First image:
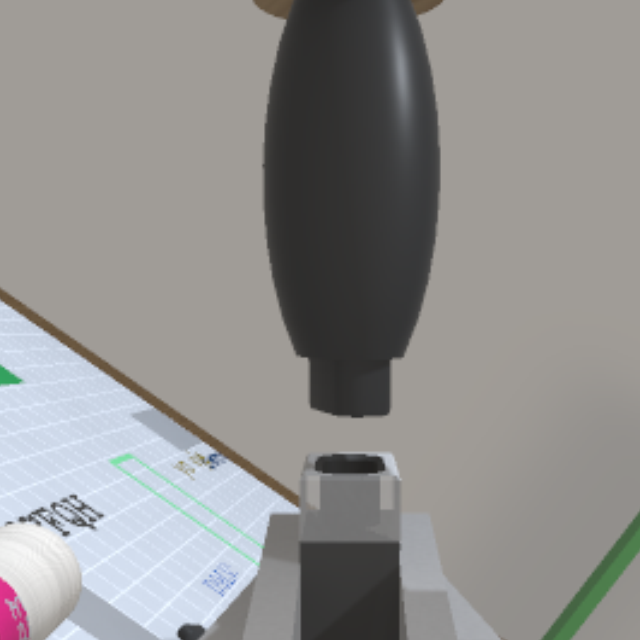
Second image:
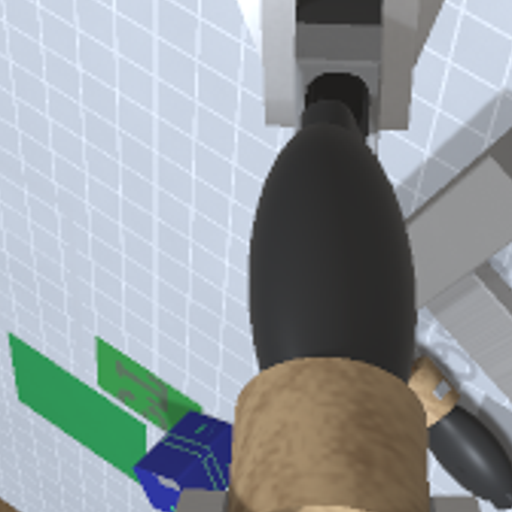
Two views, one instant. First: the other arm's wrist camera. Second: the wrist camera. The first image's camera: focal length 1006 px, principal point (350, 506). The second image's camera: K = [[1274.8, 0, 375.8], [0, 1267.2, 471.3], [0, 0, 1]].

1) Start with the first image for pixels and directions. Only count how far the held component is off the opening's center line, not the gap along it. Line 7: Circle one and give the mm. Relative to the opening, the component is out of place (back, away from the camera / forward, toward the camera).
Forward, toward the camera, 2.1 mm

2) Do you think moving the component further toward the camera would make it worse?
Yes

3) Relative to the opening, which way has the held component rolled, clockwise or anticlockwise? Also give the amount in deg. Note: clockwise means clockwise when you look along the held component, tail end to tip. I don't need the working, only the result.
Anticlockwise, 21.5 degrees
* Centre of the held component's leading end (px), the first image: (348, 411)
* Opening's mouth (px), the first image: (350, 463)
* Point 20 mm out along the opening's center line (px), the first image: (350, 262)
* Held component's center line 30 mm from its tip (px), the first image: (348, 89)
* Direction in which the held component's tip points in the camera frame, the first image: [0.00, 0.98, 0.20]
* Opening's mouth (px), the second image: (337, 119)
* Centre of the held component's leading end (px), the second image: (337, 139)
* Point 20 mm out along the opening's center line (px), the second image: (334, 250)
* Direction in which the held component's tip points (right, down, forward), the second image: [0.00, -0.83, 0.55]
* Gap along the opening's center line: 5.6 mm
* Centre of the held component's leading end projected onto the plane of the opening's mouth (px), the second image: (338, 105)
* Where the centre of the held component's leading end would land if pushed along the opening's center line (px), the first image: (348, 466)

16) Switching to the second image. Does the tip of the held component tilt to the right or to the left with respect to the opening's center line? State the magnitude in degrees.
0.0 degrees

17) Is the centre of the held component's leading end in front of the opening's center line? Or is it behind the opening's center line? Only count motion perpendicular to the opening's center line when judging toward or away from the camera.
In front

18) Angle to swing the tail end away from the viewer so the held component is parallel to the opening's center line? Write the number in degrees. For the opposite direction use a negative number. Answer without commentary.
0.0
